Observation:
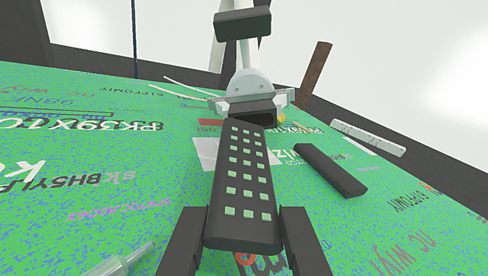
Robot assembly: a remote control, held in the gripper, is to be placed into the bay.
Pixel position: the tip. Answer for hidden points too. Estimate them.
(243, 127)
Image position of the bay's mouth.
(252, 121)
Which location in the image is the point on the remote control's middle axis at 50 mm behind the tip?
(243, 166)
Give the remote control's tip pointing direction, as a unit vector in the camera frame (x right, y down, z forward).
[-0.01, -0.61, 0.79]
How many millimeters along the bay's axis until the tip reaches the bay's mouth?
Unclear from this far: about 6 to 24 mm. A closer look would settle it.
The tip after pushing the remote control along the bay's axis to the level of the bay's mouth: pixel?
(243, 123)
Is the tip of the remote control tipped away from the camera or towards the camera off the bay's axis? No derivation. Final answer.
towards
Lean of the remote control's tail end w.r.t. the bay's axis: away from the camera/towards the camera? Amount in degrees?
away, 9.9°
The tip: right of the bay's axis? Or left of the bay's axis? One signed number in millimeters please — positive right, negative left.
-10
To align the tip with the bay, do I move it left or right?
right
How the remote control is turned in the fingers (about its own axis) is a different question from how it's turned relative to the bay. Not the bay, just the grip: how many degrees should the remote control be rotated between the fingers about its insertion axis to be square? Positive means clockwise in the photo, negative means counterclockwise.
-18.1°
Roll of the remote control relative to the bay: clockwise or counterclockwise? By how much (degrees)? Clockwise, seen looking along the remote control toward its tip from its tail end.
clockwise, 25.2°
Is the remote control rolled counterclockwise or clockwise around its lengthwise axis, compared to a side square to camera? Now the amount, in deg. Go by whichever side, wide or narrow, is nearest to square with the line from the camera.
clockwise, 18.4°
